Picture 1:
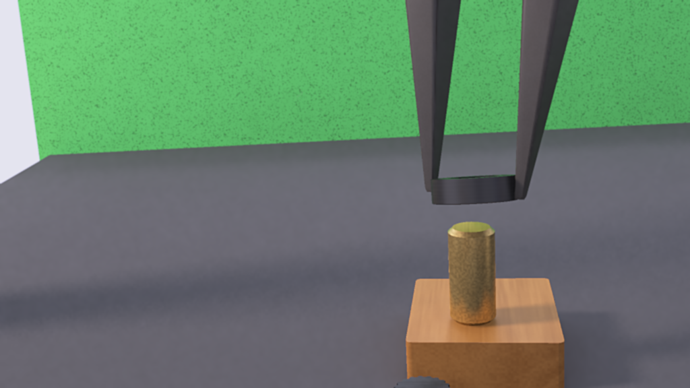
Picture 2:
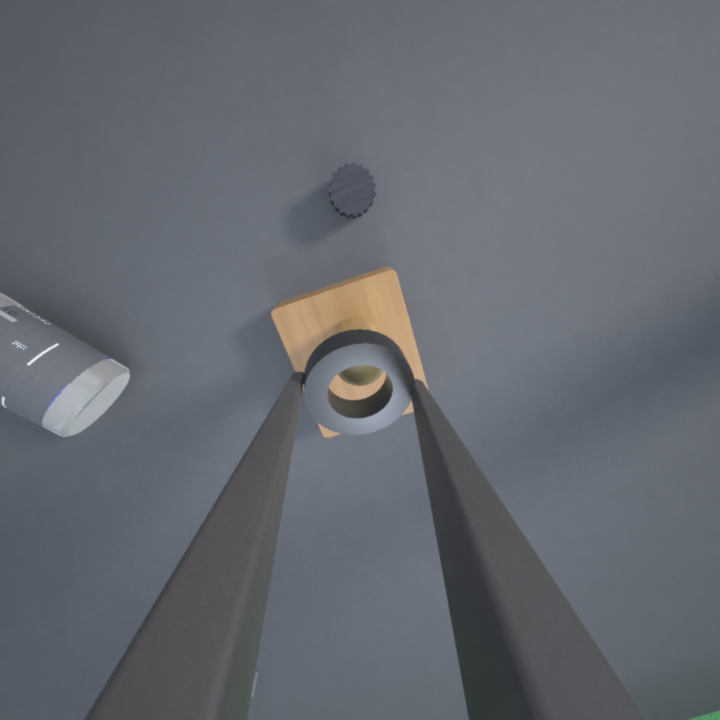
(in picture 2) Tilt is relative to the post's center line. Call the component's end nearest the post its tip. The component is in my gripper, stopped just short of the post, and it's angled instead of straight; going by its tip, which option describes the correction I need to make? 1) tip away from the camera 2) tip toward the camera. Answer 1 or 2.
1
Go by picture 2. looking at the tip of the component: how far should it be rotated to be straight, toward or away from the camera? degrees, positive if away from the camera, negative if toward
+11°
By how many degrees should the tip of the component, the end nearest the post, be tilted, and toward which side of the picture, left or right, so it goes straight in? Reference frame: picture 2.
4° to the right
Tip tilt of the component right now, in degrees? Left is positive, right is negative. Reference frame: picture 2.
+4°
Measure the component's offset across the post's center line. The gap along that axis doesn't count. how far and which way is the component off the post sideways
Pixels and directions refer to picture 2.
2.0 mm left
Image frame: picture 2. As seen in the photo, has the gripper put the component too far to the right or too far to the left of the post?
It has put it too far to the left.
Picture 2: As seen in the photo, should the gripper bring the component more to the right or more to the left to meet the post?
It should bring it more to the right.
